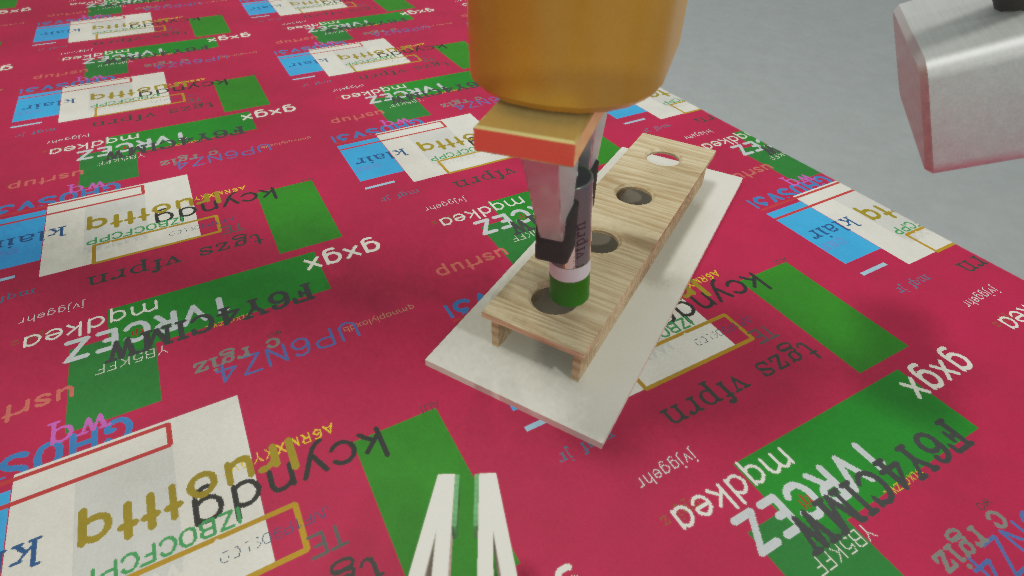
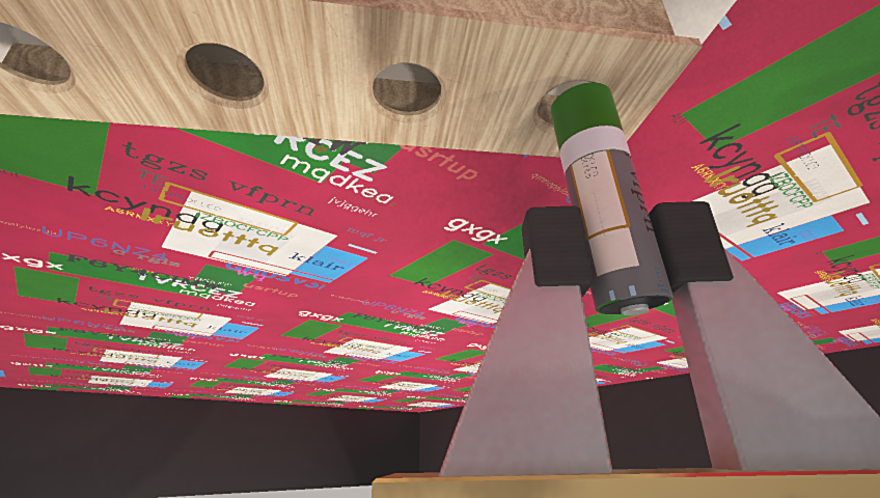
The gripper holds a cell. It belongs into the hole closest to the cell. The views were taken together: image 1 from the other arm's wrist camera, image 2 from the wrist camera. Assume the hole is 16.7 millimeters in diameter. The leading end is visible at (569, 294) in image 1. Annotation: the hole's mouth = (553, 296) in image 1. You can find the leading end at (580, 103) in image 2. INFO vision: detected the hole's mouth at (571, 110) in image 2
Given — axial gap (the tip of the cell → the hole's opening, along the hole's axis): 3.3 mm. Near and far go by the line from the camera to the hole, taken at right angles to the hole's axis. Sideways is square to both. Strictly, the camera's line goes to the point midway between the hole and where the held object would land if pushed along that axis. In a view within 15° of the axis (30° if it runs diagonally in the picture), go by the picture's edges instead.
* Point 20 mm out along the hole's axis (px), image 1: (557, 253)
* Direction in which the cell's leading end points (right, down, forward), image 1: [0.07, 0.73, 0.68]
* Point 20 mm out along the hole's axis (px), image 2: (584, 175)
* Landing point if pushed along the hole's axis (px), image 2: (578, 92)
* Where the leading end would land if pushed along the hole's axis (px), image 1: (568, 300)
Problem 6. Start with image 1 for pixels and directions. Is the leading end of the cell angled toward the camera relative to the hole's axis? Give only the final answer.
No
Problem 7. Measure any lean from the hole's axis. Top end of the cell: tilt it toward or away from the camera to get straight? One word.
away
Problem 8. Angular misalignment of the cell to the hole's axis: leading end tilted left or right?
Right
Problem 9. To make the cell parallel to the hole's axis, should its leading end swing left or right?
Left
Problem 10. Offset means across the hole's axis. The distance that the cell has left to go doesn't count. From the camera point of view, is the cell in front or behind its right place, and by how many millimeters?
In front, 1.5 mm
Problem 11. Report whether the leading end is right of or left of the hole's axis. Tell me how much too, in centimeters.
Right, 0.57 cm
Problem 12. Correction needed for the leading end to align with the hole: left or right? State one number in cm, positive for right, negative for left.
-0.57
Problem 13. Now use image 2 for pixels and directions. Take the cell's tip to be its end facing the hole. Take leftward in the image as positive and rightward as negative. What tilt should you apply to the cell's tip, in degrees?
-2°
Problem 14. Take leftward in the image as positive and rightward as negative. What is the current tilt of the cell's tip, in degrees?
2°
